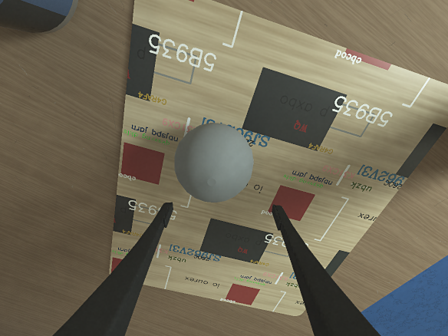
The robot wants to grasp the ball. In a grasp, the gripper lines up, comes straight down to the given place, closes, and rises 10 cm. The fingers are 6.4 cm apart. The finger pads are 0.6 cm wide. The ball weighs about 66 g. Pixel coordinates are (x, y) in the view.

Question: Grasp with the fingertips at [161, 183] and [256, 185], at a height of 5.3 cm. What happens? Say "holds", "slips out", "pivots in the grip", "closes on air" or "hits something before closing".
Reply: slips out
